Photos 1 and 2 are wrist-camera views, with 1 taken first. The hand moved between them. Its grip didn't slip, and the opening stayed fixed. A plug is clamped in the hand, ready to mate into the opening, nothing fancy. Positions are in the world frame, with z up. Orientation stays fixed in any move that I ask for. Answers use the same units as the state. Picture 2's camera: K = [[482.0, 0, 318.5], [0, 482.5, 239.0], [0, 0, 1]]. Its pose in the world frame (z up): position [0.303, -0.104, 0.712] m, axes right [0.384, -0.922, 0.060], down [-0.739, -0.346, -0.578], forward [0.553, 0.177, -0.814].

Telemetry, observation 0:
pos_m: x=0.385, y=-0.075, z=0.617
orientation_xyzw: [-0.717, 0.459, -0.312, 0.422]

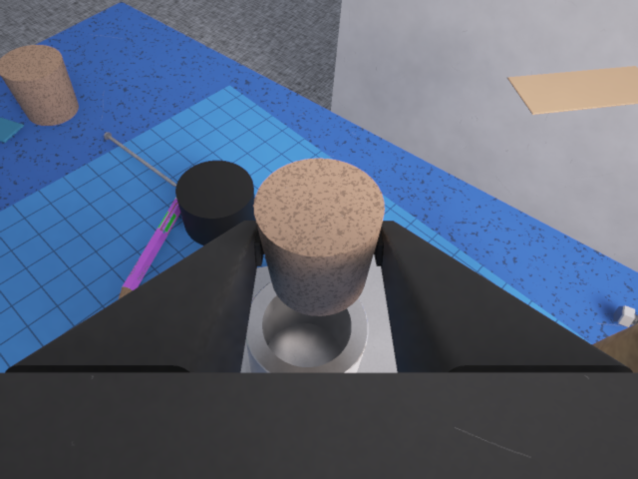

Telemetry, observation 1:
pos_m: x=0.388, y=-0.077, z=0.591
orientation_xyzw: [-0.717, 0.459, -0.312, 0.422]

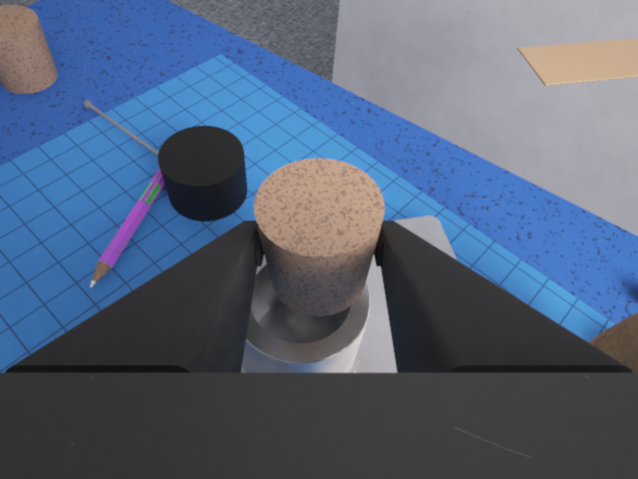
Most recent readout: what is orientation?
[-0.717, 0.459, -0.312, 0.422]
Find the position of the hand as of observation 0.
x=0.385, y=-0.075, z=0.617
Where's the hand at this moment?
x=0.388, y=-0.077, z=0.591
